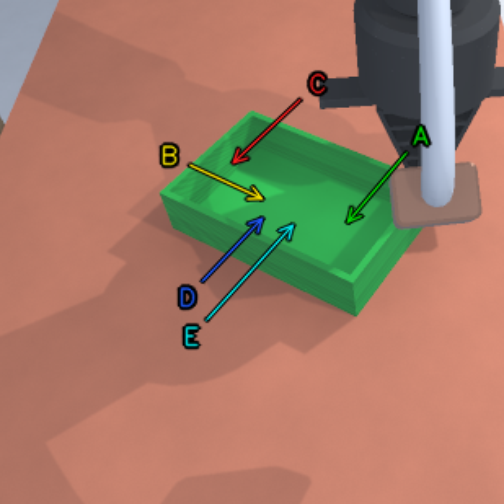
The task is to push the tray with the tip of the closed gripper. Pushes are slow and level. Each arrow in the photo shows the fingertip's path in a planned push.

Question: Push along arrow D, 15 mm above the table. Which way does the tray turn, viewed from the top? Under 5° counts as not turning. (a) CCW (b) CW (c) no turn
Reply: b
